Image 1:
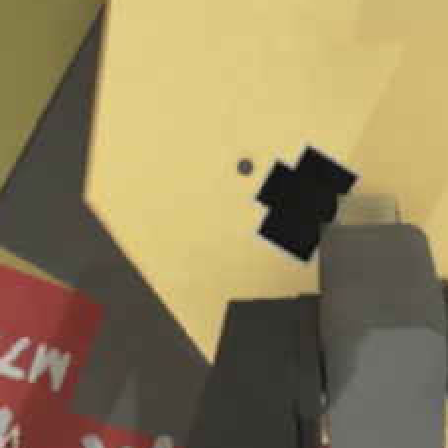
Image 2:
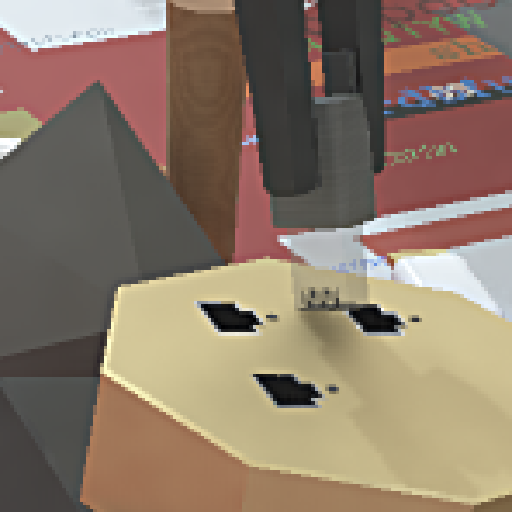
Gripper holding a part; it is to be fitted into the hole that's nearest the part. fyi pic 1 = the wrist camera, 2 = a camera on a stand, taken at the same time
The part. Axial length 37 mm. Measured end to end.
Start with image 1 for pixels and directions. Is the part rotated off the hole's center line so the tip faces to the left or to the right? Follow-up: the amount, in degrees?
Right, 1°
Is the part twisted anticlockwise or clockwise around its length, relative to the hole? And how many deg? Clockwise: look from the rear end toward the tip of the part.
Anticlockwise, 33°
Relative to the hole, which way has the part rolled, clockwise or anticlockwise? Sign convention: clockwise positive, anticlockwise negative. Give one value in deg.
-33
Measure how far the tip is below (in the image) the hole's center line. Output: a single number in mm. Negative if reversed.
4.1
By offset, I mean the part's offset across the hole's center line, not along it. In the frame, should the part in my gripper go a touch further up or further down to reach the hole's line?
up
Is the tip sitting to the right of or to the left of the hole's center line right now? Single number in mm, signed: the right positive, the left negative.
7.1
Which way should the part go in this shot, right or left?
It should go left.
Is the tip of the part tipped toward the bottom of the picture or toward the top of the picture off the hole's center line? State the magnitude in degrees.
Up, 21°
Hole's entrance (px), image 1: (307, 204)
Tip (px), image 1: (367, 239)
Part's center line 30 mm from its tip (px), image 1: (382, 366)
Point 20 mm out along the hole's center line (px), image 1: (312, 207)
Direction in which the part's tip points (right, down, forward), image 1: [-0.02, -0.49, 0.87]
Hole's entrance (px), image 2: (371, 319)
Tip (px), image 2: (332, 307)
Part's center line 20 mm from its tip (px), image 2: (322, 196)
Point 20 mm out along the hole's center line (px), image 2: (393, 216)
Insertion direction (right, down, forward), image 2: [-0.20, 0.89, 0.41]
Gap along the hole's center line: 2.2 mm
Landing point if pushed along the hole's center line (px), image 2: (329, 319)
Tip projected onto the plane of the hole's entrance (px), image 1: (366, 239)
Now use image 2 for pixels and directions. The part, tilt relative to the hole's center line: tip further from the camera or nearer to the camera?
Nearer
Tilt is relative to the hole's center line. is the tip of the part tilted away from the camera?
no
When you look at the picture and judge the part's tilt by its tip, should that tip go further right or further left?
The tip should go further left.
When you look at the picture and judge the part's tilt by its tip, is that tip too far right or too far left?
The tip is too far right.
